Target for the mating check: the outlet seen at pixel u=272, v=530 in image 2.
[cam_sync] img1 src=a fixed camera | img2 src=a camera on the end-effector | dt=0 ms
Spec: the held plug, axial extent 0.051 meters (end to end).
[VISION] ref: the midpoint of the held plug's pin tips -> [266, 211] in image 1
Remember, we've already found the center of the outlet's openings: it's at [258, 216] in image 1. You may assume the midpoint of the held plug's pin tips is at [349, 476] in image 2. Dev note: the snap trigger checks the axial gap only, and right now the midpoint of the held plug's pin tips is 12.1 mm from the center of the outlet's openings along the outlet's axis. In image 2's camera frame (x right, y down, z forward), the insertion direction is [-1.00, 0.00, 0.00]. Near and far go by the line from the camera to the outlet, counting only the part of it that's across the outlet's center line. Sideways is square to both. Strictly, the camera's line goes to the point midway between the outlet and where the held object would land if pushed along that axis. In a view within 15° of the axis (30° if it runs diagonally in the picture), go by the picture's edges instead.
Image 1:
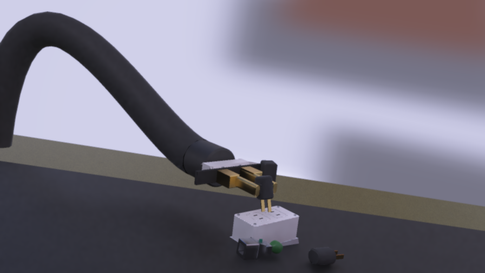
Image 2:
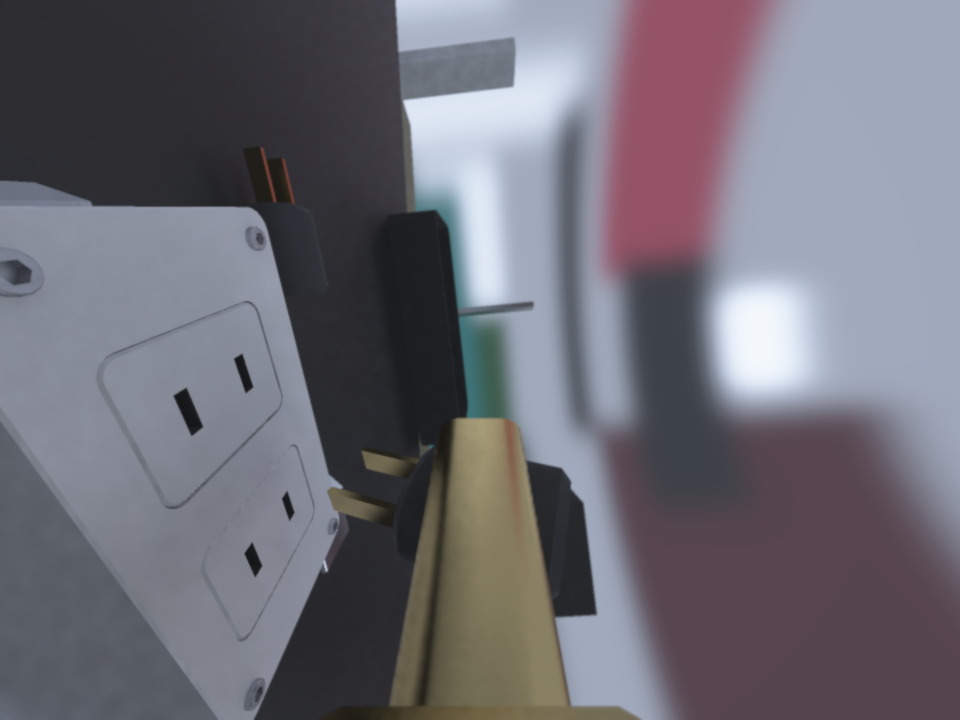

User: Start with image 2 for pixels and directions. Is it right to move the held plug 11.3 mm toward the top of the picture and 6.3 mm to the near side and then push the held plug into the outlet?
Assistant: Not yet. That move goes the wrong way. Tilt the held plug's back end 13 degrees toward the top of the picture and 12 degrees to the far side, pivoting on its tip. Twist it 5 degrees clockwise, as seen from its back end. Move the held plug 11.3 mm toward the bottom of the picture and 6.3 mm to the near side. Then slide it straight in.
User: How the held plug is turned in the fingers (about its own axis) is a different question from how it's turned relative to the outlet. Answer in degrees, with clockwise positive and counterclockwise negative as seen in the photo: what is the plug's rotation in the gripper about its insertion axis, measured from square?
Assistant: -5°
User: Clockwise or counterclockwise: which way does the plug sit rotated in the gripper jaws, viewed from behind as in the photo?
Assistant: Counterclockwise
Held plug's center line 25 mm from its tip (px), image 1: [264, 194]
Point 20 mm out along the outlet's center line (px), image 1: [259, 203]
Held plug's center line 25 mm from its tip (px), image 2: [444, 501]
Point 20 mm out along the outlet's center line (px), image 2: [367, 530]
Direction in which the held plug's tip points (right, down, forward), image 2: [-0.95, -0.13, 0.27]
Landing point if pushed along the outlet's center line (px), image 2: [299, 476]
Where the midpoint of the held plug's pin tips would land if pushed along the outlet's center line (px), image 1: [265, 219]
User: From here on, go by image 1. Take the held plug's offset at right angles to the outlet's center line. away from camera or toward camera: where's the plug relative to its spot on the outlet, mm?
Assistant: toward camera, 7.1 mm
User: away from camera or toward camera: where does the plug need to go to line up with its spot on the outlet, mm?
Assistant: away from camera, 7.1 mm
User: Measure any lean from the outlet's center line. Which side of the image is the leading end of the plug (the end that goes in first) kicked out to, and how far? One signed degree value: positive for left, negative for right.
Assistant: -12°
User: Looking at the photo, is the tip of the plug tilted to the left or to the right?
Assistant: To the right.
